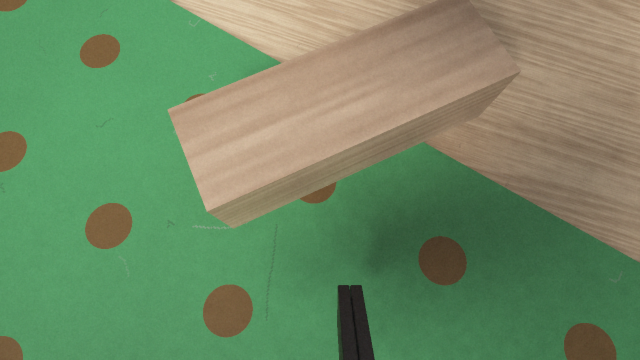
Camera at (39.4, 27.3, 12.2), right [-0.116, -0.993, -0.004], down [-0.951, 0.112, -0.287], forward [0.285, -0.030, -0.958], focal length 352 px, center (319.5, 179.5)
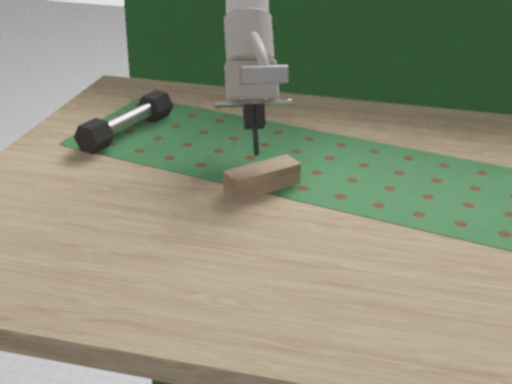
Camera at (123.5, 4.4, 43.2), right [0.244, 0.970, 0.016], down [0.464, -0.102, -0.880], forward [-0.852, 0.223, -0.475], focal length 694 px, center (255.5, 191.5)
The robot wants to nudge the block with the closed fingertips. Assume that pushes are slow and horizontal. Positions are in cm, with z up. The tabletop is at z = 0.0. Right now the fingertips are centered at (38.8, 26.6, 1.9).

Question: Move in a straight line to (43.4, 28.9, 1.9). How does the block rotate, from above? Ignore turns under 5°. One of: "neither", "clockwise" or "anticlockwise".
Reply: clockwise

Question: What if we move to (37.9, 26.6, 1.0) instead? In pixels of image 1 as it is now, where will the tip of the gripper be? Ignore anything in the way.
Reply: (350, 334)
